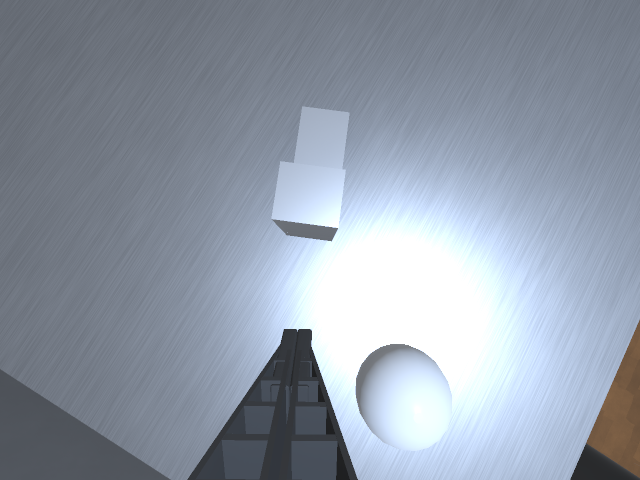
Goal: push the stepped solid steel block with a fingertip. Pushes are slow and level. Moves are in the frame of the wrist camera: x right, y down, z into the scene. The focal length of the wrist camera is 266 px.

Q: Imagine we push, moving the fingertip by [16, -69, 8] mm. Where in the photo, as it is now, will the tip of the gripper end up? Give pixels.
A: [329, 210]

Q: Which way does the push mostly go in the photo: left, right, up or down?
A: up

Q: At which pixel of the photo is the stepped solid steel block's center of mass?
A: [314, 187]

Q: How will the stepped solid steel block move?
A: It slides, and turns counterclockwise by about 15° (seen from above).
